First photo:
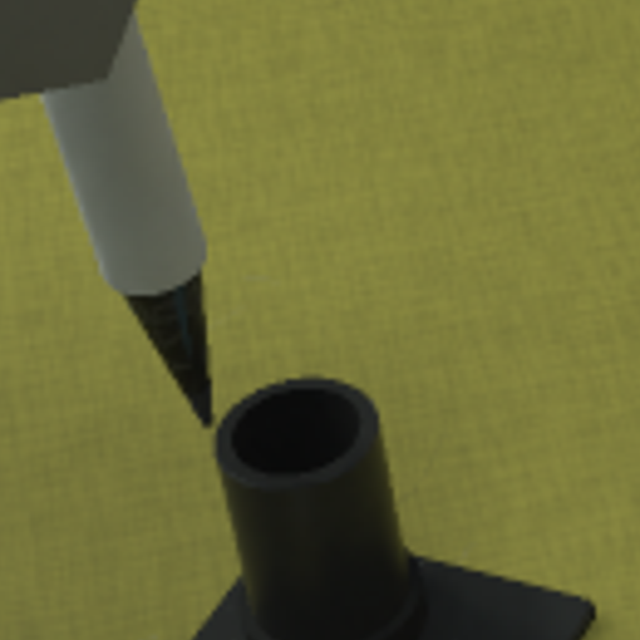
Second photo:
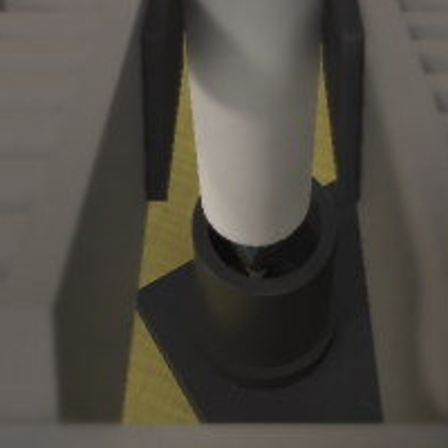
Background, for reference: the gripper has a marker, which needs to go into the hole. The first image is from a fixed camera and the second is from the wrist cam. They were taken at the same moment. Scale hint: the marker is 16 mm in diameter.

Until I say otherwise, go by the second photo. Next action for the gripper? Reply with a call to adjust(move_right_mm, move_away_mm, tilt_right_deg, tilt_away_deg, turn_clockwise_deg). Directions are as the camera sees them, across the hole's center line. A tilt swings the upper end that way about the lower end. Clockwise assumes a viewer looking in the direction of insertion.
adjust(1.3, 13.4, 0, 4, 0)
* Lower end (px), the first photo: (208, 424)
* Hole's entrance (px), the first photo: (296, 431)
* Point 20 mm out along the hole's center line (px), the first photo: (276, 338)
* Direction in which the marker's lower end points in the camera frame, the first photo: [0.06, 0.76, 0.65]
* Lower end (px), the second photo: (256, 275)
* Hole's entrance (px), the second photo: (264, 224)
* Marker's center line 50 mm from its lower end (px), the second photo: (255, 150)
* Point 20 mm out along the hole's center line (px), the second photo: (265, 172)
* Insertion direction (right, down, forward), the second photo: [0.00, 0.61, 0.79]
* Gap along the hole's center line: 8.7 mm
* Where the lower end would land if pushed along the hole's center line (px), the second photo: (256, 295)
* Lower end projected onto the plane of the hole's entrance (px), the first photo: (217, 463)
